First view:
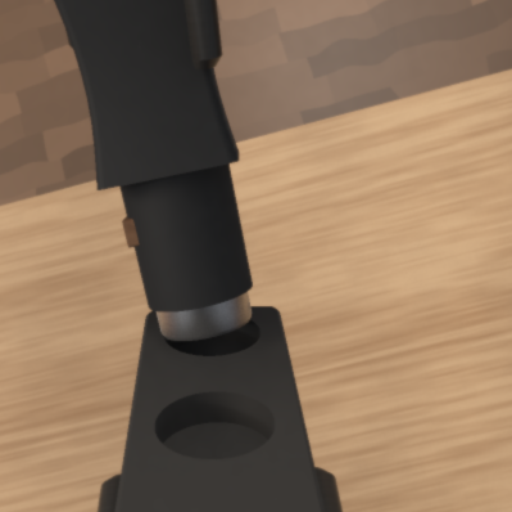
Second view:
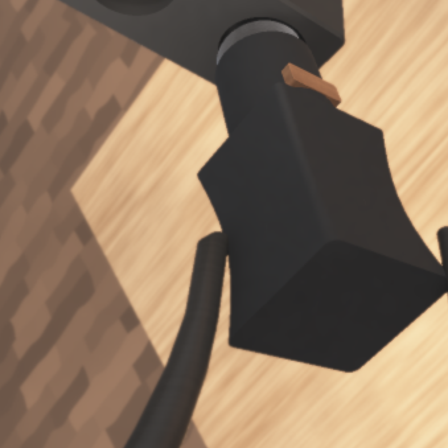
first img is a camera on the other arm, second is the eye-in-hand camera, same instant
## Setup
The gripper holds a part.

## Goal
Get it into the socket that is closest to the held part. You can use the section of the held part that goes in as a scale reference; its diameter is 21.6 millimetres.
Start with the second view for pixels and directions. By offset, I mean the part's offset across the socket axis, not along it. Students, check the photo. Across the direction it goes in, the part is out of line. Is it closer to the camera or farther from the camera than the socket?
Closer
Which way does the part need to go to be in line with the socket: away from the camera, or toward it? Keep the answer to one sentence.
It needs to go away from the camera.
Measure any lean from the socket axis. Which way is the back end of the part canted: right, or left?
It's canted right.
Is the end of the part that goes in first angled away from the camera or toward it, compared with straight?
away
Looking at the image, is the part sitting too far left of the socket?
Yes
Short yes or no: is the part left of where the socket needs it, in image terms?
Yes
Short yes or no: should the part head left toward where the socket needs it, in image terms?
No
